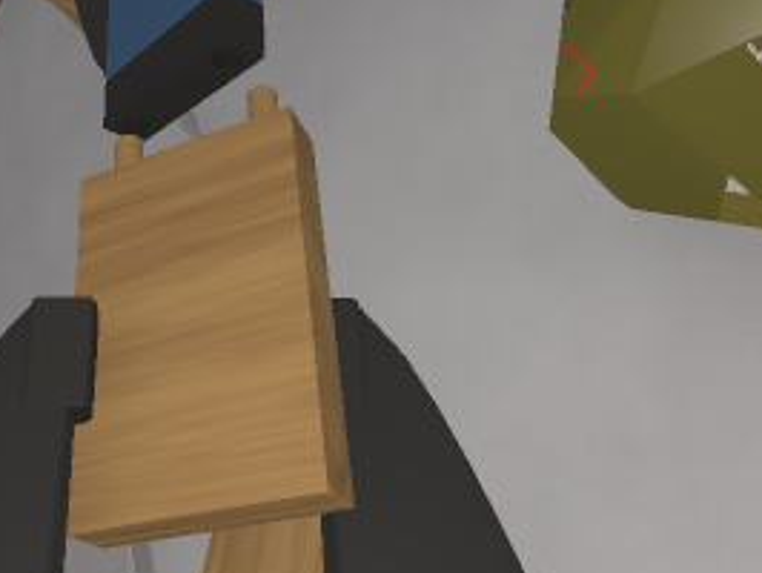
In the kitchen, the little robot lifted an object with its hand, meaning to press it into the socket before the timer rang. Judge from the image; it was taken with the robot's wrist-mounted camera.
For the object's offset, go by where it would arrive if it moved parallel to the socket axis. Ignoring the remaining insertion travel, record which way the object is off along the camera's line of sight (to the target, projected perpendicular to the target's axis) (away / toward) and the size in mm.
Away, 2 mm
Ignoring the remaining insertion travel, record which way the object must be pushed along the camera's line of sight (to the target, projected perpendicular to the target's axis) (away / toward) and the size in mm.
Toward, 2 mm
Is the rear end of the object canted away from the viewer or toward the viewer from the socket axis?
Toward
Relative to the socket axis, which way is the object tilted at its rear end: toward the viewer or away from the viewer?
Toward
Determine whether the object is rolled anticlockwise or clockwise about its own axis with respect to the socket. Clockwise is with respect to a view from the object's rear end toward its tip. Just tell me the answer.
Clockwise
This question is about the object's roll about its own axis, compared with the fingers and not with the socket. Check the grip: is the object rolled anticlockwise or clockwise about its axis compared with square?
Anticlockwise
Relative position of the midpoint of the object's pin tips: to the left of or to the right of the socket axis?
Right
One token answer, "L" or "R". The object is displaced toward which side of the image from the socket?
R
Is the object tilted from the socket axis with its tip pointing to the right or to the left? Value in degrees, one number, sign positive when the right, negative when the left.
-1
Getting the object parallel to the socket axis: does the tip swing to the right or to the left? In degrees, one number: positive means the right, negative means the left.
1
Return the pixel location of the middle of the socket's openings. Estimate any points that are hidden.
(178, 95)
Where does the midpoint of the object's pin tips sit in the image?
(193, 117)
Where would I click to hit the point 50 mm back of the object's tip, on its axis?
(201, 422)
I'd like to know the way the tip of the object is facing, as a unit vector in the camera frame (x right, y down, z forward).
[-0.03, -0.87, 0.49]
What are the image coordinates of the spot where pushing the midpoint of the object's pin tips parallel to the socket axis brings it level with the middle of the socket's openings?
(193, 101)
